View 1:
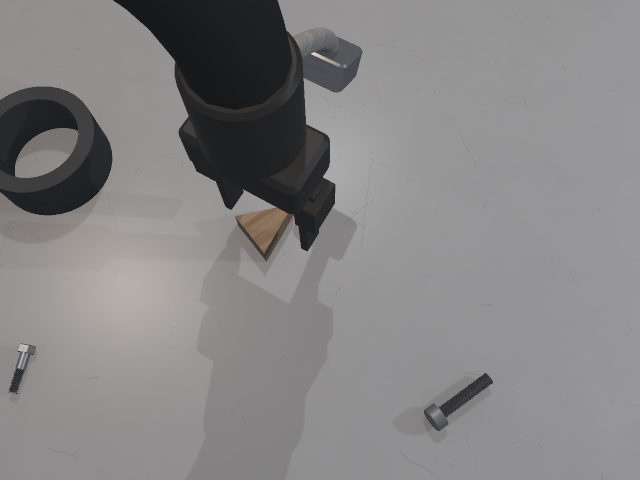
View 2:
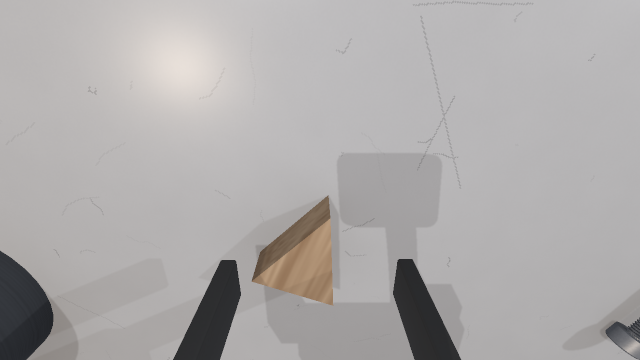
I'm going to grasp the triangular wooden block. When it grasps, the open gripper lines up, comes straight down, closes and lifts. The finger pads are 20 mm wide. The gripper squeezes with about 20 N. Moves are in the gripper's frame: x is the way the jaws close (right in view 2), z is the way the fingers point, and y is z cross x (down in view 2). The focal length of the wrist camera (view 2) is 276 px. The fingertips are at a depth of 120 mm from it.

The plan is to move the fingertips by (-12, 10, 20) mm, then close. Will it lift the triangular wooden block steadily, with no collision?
Yes.

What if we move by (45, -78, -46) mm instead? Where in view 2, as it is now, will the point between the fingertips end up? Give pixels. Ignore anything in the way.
(581, 108)

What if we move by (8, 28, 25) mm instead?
(331, 282)

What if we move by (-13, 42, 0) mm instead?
(291, 341)
